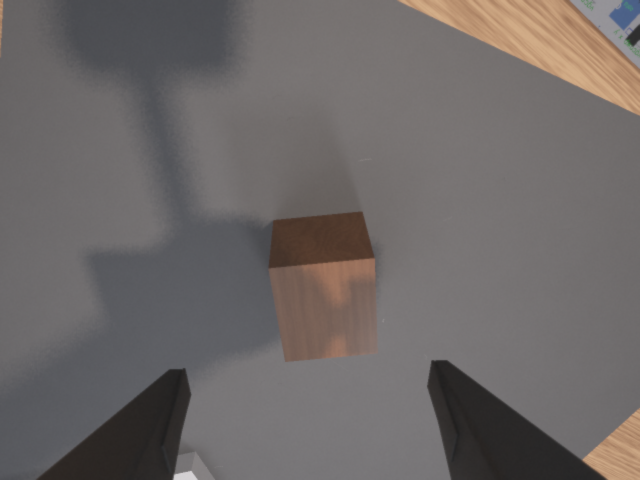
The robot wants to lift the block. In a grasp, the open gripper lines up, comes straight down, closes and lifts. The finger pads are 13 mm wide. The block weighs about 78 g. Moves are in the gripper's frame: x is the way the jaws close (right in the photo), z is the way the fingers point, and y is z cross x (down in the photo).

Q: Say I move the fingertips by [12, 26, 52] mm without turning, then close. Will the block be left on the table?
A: Yes

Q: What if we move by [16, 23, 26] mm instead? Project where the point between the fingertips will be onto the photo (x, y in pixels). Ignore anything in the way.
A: [347, 366]

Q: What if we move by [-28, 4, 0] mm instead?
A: [228, 387]

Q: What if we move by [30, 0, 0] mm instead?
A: [397, 374]

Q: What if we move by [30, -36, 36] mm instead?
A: [387, 231]

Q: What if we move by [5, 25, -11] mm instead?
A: [326, 451]

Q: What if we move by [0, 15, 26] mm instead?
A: [309, 353]

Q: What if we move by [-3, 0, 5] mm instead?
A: [302, 366]

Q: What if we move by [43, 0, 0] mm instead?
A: [434, 373]
